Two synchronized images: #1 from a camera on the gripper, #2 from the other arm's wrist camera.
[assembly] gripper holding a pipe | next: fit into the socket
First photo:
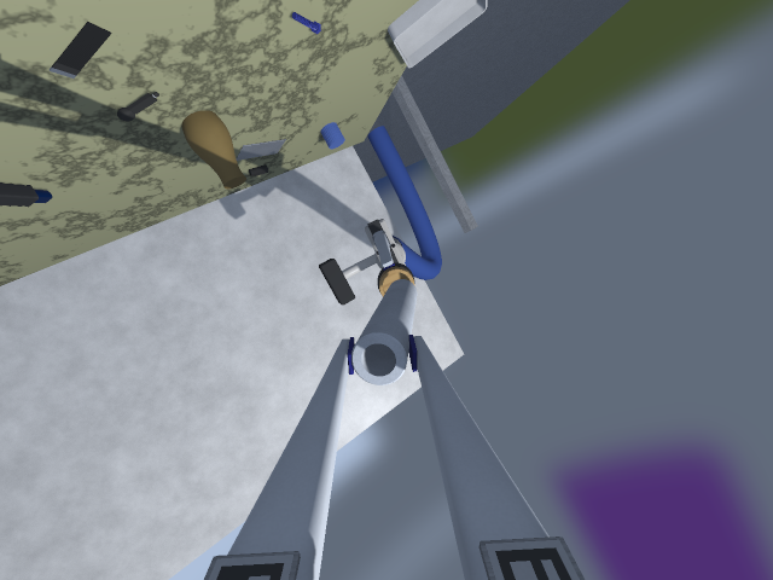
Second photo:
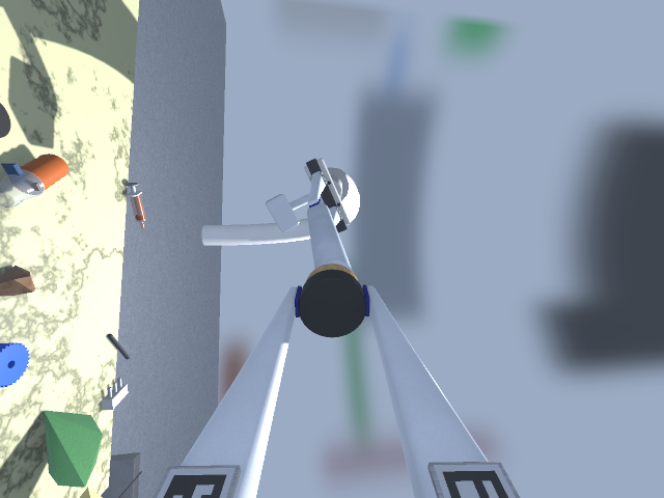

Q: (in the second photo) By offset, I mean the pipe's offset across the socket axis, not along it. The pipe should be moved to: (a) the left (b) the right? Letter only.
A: a
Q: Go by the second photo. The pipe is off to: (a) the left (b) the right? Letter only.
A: b
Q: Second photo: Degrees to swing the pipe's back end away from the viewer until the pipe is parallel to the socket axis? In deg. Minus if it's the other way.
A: +7
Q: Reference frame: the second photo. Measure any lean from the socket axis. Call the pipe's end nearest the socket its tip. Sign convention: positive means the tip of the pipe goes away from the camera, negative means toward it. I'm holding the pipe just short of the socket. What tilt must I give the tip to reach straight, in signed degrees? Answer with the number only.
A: -7
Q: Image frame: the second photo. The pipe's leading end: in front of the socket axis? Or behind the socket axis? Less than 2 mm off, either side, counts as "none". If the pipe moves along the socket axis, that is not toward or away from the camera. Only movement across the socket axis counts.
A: Behind
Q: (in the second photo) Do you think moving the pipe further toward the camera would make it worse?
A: No
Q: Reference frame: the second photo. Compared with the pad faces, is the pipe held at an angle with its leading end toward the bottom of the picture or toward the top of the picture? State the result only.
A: Down
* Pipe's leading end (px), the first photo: [402, 293]
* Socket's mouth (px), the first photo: [397, 286]
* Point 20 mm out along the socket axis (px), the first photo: [398, 292]
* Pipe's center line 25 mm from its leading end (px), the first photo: [399, 300]
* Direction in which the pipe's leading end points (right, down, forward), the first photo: [0.12, -0.20, 0.97]
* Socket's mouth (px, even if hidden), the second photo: [332, 288]
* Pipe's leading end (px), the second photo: [334, 276]
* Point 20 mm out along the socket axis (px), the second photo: [331, 274]
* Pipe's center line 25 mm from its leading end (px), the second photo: [330, 259]
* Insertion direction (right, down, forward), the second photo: [0.01, 0.33, -0.95]
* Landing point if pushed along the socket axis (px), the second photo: [335, 292]
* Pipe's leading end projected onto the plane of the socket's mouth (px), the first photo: [400, 287]
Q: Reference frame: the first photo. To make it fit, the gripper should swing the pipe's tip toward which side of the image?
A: Left
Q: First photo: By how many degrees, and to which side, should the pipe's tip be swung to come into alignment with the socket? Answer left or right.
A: 8 degrees, left
